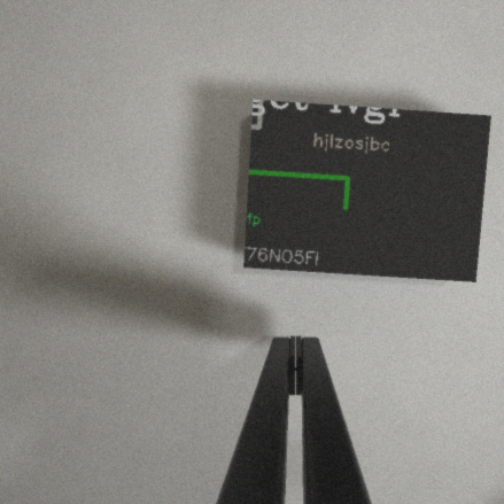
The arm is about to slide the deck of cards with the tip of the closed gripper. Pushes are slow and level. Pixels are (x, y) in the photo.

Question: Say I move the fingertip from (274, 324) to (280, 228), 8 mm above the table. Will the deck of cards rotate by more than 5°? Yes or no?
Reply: Yes

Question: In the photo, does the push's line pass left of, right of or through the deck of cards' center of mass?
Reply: Left of it

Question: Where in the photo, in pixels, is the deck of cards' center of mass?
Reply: (361, 191)

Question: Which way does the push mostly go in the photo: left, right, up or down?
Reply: up
